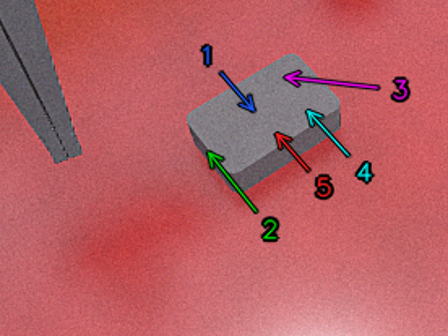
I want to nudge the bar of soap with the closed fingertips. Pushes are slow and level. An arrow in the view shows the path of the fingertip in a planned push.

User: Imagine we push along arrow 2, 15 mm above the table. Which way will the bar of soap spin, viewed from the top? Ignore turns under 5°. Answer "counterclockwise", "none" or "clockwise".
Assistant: clockwise
